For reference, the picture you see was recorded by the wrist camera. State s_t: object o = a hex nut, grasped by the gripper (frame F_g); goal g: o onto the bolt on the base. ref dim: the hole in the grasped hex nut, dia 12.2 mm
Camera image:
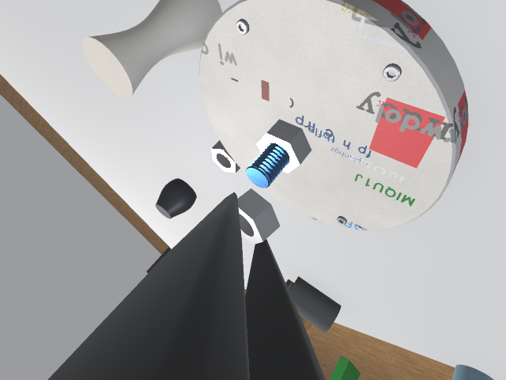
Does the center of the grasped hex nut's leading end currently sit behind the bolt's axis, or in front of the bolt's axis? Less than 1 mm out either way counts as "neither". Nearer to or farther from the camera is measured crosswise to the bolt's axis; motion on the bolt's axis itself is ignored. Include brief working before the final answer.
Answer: Leading end at (260, 209), bolt at (257, 178)
Gap along the axis ≈ 6.1 mm
Pushed straight on, it lands at (268, 199)
Its miss has a component of 9.0 px away from the viewer
Scale that way ≈ 1.16 px/mm
Offset = 9.0 / 1.16 = 7.8 mm
Final answer: behind
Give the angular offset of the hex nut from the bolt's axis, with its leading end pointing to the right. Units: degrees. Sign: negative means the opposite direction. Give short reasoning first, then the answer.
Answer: Leading end at (260, 209)
10 mm back along its center line: (243, 224)
If it were straight, that would be at (246, 227)
The difference has a component of 4.5 px to the left
At about 2.48 px/mm, that's 4.5 / 2.48 = 1.8 mm
Its back end leans asin(1.8 / 10) = 10° that way, so its leading end points to the right
Final answer: 10
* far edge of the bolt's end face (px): (253, 183)
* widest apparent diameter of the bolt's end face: 28 px
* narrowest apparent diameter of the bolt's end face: 14 px
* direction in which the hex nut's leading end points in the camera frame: [0.71, -0.56, 0.44]
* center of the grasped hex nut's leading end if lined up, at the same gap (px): (248, 188)
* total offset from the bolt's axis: 12.3 mm
